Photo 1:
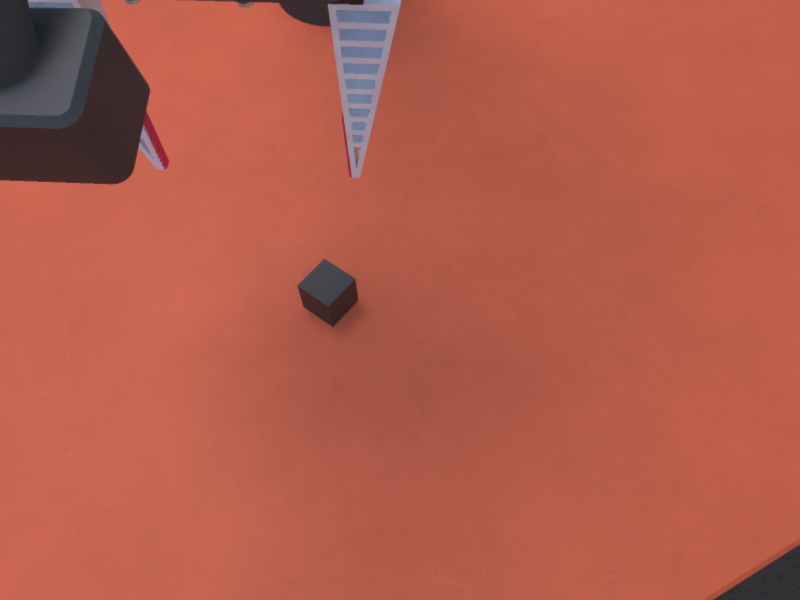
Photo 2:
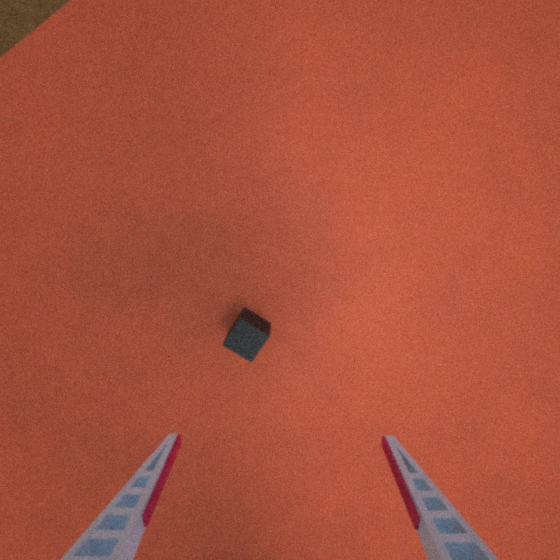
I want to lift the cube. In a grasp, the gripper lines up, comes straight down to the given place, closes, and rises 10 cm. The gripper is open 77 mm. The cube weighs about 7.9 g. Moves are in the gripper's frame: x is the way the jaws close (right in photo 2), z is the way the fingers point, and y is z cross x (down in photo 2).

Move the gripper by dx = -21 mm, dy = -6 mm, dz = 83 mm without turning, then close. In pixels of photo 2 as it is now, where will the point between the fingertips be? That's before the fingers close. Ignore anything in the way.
[248, 335]

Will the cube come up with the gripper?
Yes
